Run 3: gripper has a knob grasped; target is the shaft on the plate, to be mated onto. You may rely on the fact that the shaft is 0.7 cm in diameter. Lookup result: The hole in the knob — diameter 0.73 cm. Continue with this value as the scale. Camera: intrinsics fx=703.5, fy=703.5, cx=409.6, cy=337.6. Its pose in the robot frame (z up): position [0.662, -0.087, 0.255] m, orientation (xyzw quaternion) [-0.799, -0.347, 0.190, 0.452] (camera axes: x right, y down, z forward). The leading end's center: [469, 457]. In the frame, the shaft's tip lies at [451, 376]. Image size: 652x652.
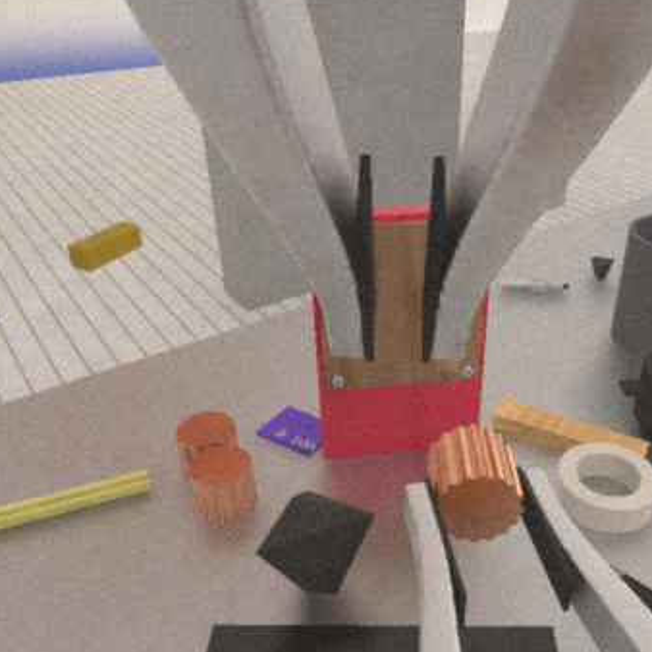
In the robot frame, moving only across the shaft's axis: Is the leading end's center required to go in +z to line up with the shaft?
yes
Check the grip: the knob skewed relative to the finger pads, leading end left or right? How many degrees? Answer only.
8° right
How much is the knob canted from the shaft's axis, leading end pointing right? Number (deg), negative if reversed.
6
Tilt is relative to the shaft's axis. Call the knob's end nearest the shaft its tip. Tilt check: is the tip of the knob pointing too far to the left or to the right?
right
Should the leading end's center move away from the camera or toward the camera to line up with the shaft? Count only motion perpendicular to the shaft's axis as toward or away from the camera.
toward
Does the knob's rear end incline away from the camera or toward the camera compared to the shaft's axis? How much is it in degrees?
2° toward
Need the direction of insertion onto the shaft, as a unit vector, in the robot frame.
[-0.82, 0.57, 0.00]
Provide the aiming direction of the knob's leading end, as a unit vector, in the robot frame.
[-0.76, 0.65, -0.01]
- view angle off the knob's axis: 41°
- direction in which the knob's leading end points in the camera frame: [-0.05, -0.51, 0.86]
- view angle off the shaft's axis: 37°
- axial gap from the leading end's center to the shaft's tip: 29.1 mm
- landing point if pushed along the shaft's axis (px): [449, 401]
